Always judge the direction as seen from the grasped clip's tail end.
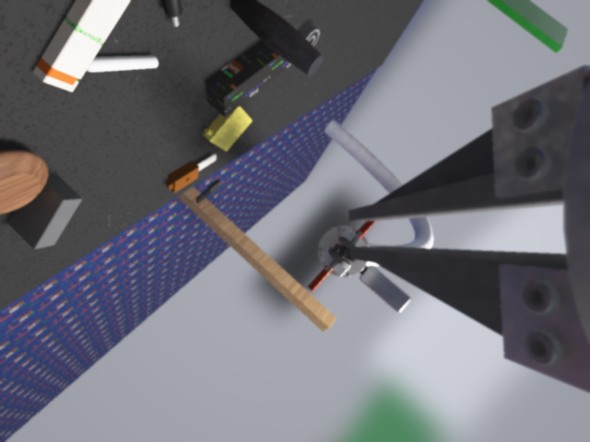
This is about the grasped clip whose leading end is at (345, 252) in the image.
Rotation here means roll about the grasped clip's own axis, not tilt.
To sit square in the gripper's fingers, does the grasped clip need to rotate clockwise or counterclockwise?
counterclockwise
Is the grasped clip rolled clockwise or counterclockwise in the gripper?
clockwise
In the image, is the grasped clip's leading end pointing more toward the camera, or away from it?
toward
